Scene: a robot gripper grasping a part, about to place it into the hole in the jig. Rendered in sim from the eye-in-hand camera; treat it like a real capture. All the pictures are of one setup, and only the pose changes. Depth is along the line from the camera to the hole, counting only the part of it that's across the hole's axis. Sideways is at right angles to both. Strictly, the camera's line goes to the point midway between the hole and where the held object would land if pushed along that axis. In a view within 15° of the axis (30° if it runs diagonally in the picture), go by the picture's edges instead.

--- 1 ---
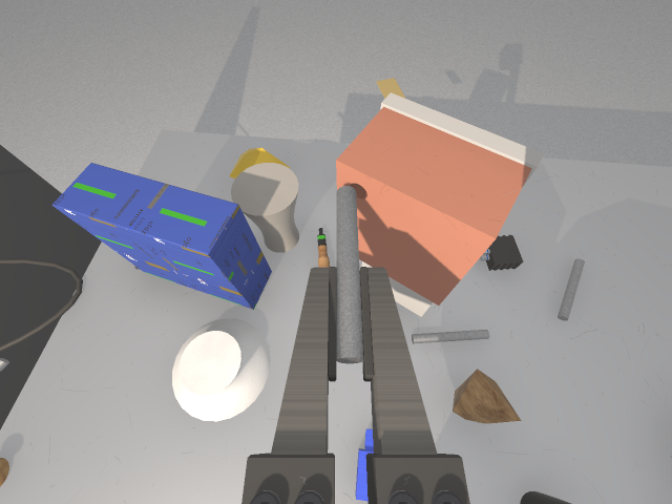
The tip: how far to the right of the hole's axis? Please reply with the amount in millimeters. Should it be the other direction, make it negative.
-3.0
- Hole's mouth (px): [358, 191]

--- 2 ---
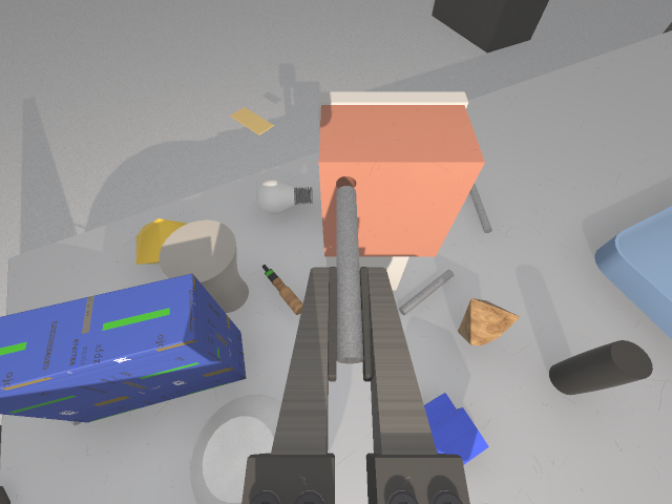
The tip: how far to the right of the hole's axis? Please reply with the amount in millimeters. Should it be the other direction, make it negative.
0.0
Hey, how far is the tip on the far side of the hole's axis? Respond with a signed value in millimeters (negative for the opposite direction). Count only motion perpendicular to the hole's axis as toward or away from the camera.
0.0
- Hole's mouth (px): [346, 183]

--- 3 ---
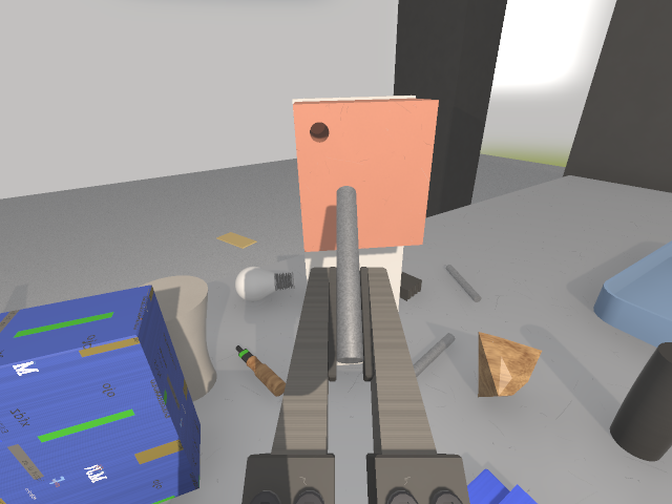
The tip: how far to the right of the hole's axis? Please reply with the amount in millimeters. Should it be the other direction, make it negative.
8.2
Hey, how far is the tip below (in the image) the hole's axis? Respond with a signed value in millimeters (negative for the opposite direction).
17.8
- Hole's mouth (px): [319, 132]

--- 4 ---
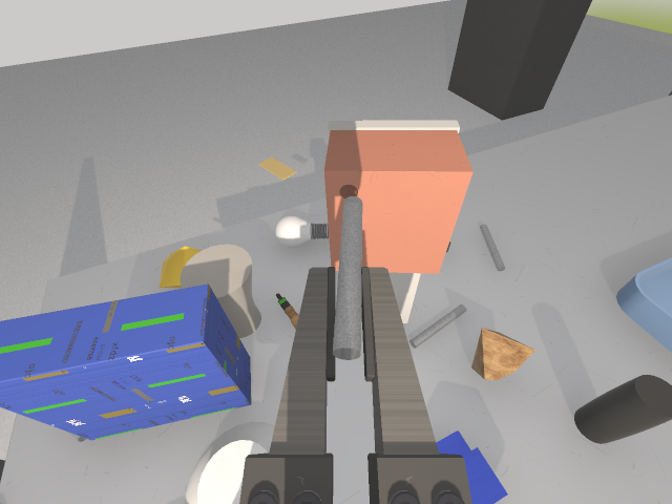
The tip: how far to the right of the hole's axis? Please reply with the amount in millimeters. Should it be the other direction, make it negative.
1.9
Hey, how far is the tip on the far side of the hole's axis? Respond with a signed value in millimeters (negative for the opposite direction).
-4.3
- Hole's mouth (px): [348, 192]

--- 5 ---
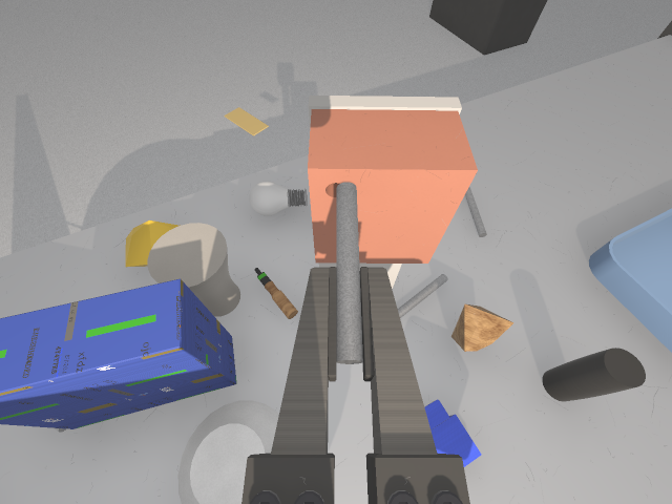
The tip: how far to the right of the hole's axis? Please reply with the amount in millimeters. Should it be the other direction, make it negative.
3.7
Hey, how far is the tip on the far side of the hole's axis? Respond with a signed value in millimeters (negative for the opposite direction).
-1.2
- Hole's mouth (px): [336, 190]
